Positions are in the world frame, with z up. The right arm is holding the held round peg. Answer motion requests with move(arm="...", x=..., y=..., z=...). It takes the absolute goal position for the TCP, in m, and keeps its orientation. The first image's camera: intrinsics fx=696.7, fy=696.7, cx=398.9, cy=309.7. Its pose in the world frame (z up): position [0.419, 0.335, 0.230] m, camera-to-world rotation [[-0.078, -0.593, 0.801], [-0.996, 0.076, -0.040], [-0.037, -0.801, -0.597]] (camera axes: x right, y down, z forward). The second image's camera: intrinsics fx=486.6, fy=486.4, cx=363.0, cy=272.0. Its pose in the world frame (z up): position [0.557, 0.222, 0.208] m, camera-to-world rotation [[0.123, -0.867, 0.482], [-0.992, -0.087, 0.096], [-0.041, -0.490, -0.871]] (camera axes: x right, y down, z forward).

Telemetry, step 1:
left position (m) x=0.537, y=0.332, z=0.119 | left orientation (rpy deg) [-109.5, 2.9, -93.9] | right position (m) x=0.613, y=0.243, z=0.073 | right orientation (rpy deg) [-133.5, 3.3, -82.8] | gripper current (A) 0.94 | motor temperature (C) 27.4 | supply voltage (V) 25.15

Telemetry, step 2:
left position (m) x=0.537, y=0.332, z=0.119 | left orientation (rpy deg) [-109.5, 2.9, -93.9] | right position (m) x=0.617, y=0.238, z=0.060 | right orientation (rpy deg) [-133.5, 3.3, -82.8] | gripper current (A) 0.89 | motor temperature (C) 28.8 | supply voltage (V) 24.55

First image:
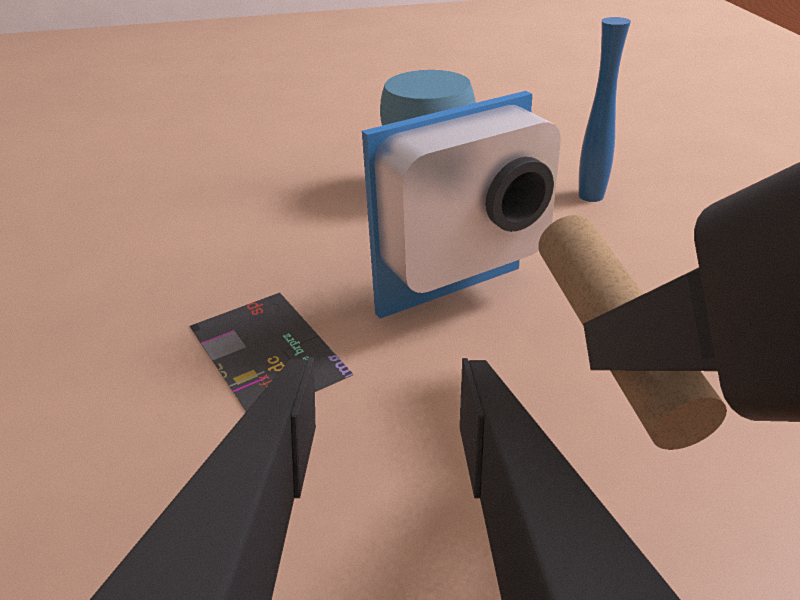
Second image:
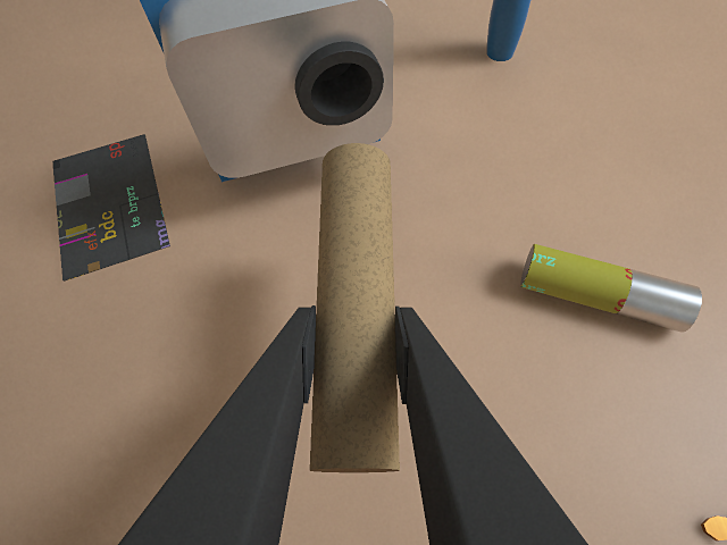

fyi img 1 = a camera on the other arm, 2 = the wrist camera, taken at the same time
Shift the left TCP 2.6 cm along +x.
move(arm="left", x=0.563, y=0.332, z=0.119)

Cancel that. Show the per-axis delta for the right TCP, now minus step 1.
x=0.004, y=-0.005, z=-0.013

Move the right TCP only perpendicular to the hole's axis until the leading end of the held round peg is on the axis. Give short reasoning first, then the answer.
Now at x=0.617, y=0.238, z=0.060
Move by x=0.002, y=-0.005, z=0.003
x: 0.617 + 0.002 = 0.619
y: 0.238 - 0.005 = 0.233
z: 0.060 + 0.003 = 0.063
=> move(arm="right", x=0.619, y=0.233, z=0.063)
